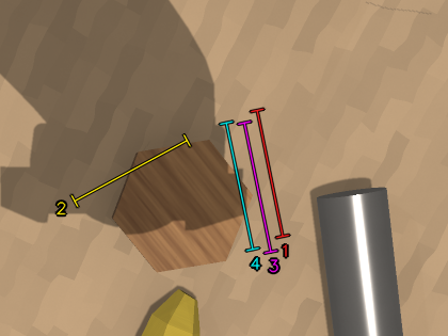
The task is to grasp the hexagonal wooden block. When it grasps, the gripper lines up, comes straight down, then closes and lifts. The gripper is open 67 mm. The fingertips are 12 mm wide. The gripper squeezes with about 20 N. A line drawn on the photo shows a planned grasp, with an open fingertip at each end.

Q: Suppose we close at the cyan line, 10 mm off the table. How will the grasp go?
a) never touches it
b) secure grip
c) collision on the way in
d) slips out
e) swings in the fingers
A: d
